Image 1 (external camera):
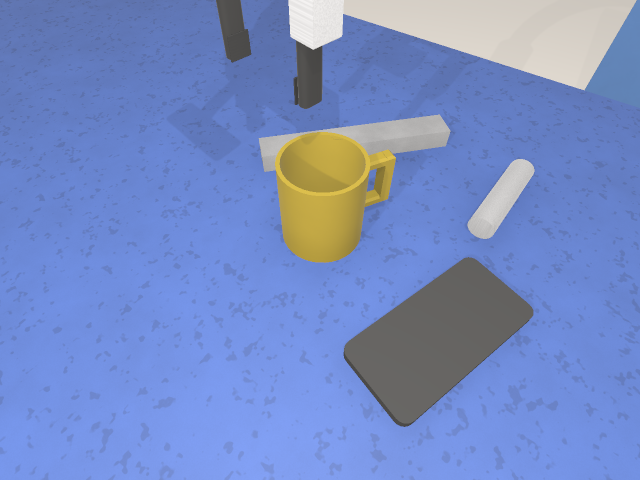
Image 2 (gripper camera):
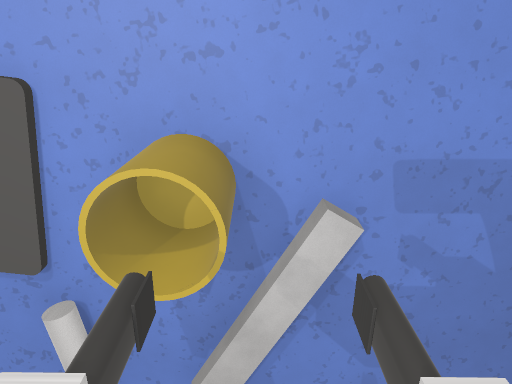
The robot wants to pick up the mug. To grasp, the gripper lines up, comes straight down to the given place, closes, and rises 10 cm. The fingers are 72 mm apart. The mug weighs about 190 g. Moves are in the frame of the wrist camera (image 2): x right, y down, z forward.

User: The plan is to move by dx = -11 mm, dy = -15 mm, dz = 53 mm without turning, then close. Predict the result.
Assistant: It's held firmly, and lifts cleanly.

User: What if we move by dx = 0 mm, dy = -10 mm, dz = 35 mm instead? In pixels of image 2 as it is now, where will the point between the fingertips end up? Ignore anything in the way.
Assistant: (254, 249)
